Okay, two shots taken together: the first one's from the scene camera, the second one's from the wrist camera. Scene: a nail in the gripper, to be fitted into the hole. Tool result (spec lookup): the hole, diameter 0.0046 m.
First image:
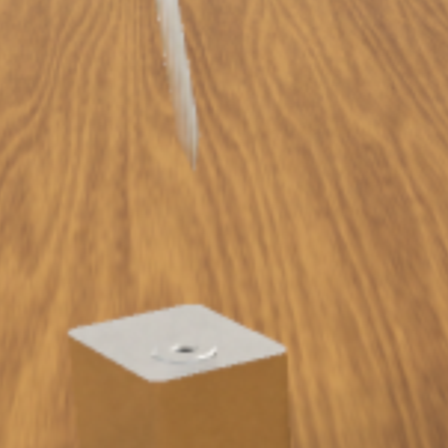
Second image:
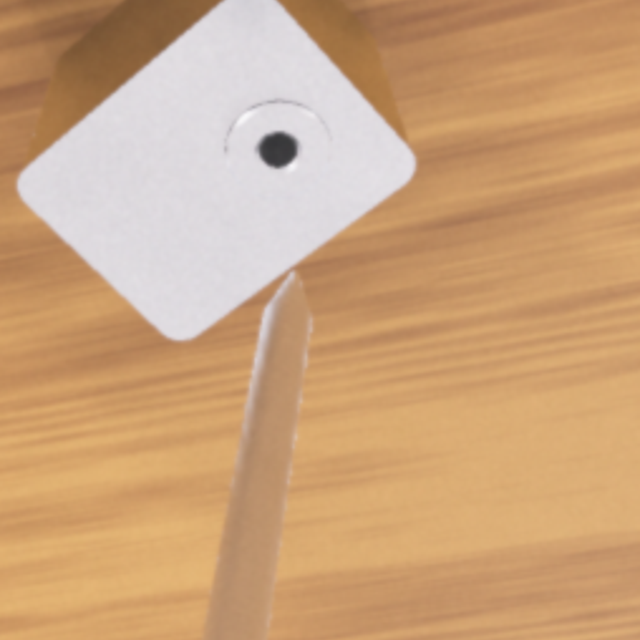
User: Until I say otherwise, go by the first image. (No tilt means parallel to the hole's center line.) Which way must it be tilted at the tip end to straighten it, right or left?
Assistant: left

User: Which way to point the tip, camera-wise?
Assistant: Away from the camera.

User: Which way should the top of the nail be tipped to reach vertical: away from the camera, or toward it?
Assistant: toward

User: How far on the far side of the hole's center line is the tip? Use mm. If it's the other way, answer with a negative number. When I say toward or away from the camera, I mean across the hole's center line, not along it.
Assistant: -0.9

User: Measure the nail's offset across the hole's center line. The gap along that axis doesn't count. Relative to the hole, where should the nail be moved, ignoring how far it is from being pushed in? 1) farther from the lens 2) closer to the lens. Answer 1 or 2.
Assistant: 1

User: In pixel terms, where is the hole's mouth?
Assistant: (184, 348)

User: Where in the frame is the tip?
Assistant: (194, 170)

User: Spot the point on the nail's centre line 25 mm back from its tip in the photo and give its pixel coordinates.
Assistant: (171, 33)

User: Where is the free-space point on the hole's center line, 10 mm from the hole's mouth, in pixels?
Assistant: (181, 299)

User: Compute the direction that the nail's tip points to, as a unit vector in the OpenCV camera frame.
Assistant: [0.14, 0.94, 0.31]

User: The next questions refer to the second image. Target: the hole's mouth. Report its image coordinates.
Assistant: (278, 153)

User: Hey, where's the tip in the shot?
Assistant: (295, 273)

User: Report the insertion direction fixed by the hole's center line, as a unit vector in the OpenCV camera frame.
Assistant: [0.07, -0.45, 0.89]

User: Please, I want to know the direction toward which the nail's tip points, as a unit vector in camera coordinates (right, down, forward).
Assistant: [0.21, -0.57, 0.80]

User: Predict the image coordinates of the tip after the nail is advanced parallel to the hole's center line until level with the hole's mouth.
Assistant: (278, 120)

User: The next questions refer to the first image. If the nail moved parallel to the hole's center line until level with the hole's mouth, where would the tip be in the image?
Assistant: (205, 348)
